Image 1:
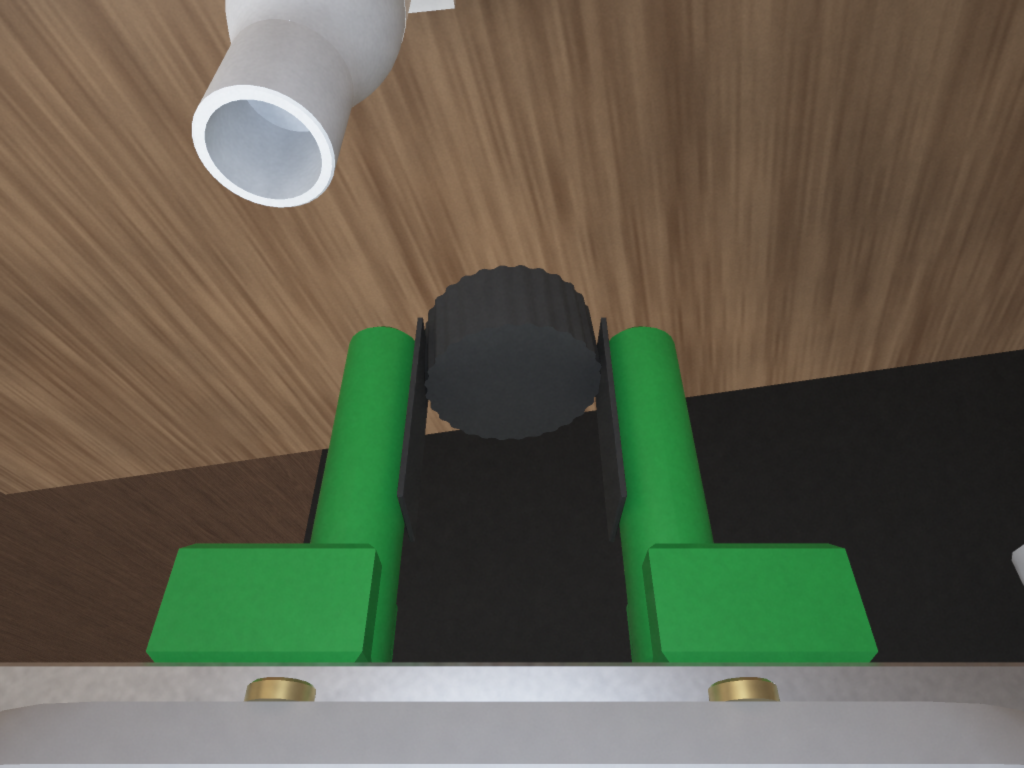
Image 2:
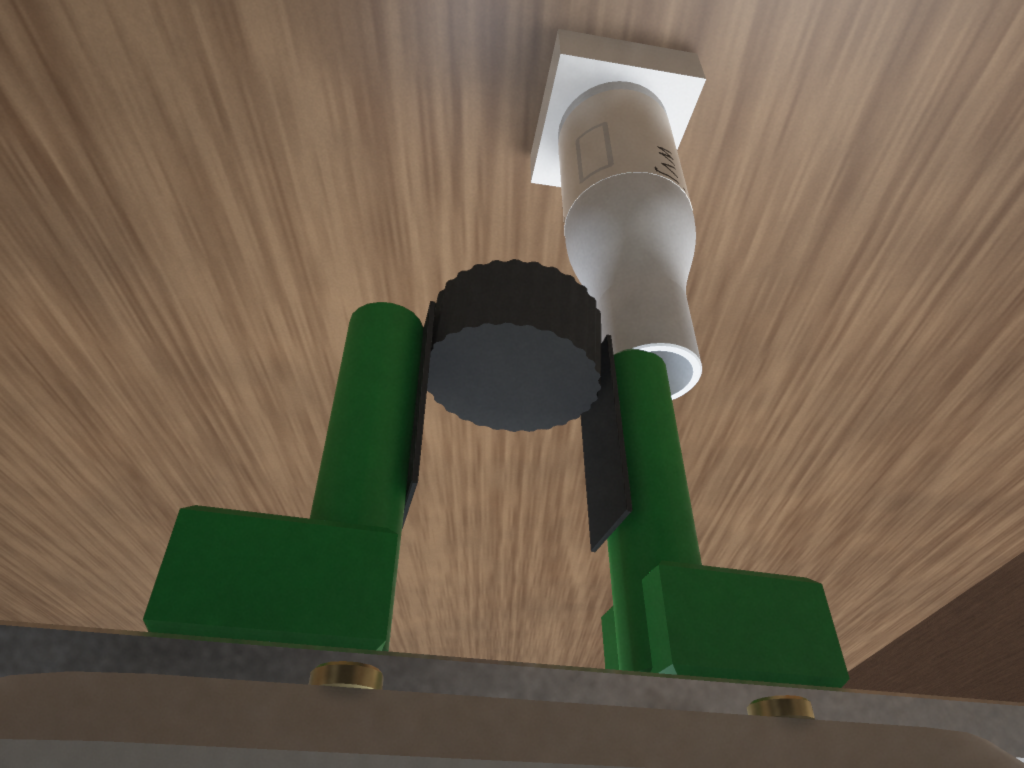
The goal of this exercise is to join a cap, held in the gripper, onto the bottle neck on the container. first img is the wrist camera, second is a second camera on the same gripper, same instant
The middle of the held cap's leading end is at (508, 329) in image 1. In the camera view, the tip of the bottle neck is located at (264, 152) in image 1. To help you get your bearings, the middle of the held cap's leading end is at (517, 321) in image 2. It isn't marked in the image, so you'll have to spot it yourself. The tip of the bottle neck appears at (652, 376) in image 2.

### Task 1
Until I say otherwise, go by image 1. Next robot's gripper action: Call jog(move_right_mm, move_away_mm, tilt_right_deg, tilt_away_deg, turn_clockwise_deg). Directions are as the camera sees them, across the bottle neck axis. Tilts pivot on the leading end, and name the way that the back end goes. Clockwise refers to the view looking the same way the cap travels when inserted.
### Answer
jog(-36.8, -11.7, -3, 4, 0)
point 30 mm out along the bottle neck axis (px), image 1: (200, 315)
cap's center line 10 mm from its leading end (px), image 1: (513, 381)
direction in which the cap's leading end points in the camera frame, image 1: [-0.07, -0.76, 0.65]
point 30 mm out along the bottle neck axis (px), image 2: (676, 521)
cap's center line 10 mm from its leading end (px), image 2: (511, 376)
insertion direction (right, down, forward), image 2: [0.00, -0.79, 0.62]
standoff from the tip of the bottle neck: 12.8 mm
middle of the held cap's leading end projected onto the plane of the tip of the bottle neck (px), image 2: (516, 261)
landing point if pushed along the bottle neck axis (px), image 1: (508, 269)
